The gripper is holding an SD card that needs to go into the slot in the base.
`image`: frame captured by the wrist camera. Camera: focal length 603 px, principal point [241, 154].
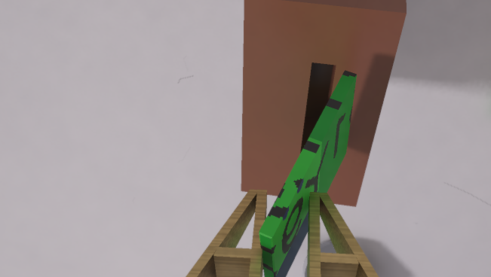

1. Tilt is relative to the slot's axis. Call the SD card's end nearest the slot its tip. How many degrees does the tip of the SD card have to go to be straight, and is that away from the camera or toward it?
10°, away from the camera
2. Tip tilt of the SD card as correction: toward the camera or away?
As correction, the tip should be tilted 10° away from the camera.
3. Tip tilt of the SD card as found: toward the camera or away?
As found, the tip is tilted 10° toward the camera.
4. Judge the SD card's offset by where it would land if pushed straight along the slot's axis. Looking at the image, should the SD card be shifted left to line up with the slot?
Yes
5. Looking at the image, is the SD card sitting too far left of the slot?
No
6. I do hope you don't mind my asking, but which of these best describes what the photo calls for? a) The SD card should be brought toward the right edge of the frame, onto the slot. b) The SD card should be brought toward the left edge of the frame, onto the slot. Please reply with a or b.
b
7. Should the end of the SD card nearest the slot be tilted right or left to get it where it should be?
left
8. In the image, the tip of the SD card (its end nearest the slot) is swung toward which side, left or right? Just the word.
right
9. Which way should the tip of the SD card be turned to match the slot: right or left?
Left
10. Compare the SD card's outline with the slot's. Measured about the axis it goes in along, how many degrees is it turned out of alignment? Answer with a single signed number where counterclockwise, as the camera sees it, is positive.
+2 degrees
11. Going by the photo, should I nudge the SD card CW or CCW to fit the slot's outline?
Nudge it 2° CW.
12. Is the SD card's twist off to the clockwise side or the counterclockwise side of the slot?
counterclockwise
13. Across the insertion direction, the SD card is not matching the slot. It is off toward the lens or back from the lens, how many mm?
Toward the lens, 4.6 mm.
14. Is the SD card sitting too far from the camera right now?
No
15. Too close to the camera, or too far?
Too close.
